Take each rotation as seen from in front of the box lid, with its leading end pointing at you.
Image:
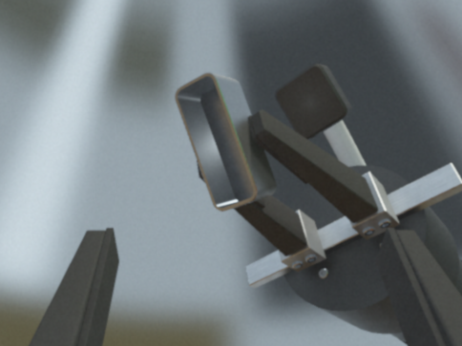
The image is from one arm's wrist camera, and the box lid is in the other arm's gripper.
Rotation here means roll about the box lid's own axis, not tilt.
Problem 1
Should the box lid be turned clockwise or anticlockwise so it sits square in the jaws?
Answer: anticlockwise
